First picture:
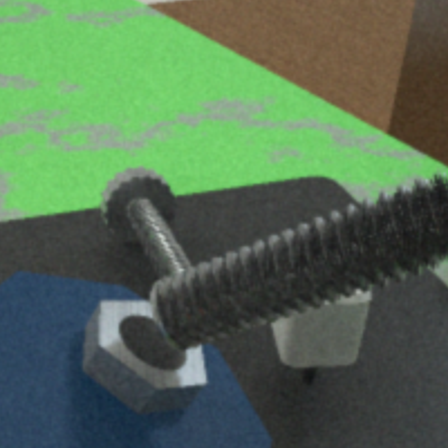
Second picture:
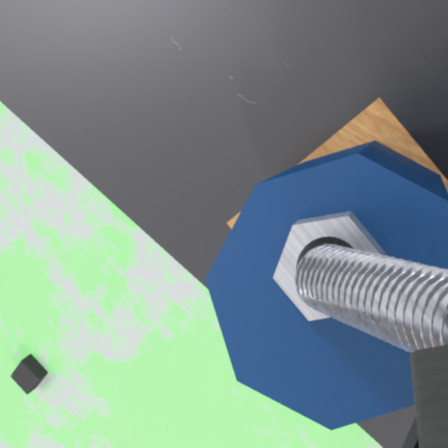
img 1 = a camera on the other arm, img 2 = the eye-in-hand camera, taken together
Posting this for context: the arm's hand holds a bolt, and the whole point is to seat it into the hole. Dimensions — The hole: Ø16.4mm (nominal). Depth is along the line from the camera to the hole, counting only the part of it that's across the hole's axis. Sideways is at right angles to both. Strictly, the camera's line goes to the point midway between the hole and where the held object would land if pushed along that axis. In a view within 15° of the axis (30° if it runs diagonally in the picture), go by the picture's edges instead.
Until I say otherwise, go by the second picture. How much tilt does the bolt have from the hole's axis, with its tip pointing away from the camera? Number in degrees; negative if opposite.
21
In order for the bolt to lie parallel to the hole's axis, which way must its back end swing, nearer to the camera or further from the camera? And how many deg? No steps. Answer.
Further, 21 degrees
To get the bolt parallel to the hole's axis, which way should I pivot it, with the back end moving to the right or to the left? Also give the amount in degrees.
Left, 24 degrees
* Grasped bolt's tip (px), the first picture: (171, 315)
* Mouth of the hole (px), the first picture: (153, 341)
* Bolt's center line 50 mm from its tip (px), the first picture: (417, 227)
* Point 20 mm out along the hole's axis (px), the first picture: (201, 271)
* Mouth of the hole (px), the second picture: (328, 268)
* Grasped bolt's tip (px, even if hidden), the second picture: (324, 276)
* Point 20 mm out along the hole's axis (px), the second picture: (316, 290)
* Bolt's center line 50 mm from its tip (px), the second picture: (434, 312)
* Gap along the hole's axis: 7.8 mm
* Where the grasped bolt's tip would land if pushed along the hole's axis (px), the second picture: (328, 268)
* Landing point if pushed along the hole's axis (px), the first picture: (153, 342)
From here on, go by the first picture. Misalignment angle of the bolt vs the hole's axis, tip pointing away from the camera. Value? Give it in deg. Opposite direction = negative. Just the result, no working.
4
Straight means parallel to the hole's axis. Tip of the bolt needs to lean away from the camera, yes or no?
No
